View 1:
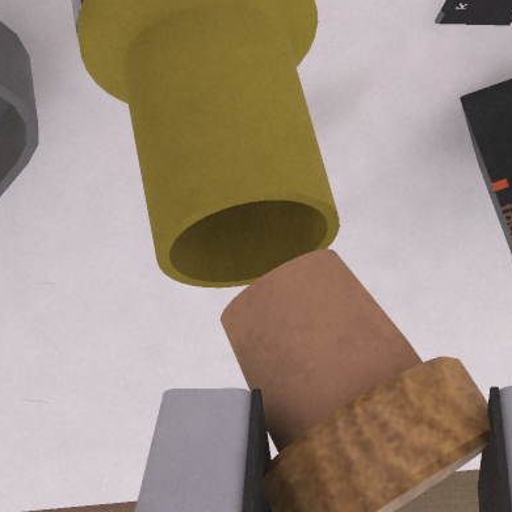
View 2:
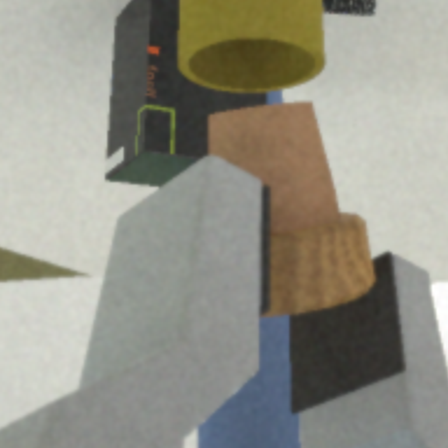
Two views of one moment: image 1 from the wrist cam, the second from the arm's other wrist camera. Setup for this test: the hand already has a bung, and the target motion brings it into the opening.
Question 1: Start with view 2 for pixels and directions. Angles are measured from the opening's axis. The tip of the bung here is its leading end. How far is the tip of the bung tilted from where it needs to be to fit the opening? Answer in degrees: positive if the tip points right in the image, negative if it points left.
-7.1°
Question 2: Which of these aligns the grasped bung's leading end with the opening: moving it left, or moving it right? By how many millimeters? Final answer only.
1.2 mm left
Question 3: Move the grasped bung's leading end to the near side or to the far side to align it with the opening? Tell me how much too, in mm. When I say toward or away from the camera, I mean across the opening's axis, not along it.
1.9 mm to the near side
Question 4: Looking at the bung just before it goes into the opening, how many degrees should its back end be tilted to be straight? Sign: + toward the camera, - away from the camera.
+17.7°
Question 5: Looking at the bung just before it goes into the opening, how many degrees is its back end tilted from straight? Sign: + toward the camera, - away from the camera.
-17.7°
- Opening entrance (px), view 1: (249, 243)
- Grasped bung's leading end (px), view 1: (279, 287)
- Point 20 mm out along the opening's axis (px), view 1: (286, 399)
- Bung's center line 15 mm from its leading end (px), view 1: (345, 396)
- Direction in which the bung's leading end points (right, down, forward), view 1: [-0.52, -0.80, 0.29]
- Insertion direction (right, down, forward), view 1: [-0.25, -0.84, 0.48]
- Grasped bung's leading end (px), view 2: (260, 108)
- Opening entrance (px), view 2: (251, 65)
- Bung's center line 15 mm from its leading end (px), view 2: (274, 208)
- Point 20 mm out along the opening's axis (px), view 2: (253, 195)
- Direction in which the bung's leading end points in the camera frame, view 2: [-0.14, -0.99, 0.10]
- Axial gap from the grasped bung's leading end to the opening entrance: 6.3 mm
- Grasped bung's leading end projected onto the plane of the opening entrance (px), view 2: (259, 70)
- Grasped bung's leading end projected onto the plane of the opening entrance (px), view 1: (268, 241)
